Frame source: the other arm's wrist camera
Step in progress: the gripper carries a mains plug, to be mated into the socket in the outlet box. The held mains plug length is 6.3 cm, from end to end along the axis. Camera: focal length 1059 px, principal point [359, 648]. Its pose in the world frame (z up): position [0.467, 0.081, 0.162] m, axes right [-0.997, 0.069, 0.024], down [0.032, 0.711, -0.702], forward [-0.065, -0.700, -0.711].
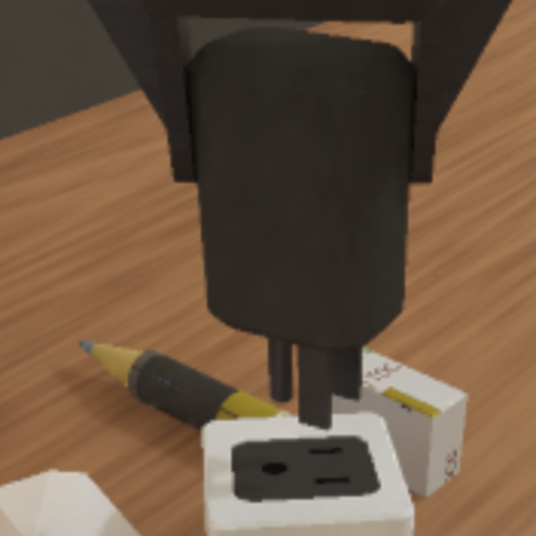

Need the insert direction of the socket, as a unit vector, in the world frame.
[-0.01, 0.14, -0.99]
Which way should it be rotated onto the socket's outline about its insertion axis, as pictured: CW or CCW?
CCW
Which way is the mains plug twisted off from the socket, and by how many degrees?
Clockwise, 33.9°
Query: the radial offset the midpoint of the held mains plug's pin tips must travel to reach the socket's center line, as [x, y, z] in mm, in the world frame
[1.2, 2.8, 0.4]
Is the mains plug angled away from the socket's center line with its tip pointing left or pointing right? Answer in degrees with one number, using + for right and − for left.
-0.3
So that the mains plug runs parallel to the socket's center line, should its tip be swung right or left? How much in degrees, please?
Right, 0.3°
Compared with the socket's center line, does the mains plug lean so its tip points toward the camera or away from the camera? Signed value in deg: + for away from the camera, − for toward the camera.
5.1
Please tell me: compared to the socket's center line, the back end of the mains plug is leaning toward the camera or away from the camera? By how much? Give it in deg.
Toward, 5.1°
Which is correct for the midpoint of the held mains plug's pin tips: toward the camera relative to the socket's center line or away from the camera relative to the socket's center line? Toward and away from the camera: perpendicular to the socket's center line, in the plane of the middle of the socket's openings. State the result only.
Away
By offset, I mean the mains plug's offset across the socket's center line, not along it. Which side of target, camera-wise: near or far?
Far.
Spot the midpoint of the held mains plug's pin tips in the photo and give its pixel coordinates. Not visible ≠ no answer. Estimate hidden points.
[307, 405]
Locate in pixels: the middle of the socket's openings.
[303, 466]
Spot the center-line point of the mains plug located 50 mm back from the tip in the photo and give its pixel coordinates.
[302, 135]
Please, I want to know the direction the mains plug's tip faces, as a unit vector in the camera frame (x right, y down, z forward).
[-0.02, 0.74, 0.67]
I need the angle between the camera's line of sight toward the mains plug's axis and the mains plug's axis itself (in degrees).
60.5°
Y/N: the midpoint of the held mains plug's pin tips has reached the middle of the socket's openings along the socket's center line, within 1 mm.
No
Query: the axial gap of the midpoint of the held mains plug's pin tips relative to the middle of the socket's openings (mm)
12.0 mm
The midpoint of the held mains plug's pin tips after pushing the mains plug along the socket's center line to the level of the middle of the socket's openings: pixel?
[309, 460]
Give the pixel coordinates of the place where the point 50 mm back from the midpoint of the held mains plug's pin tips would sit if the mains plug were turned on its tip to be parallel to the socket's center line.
[300, 128]
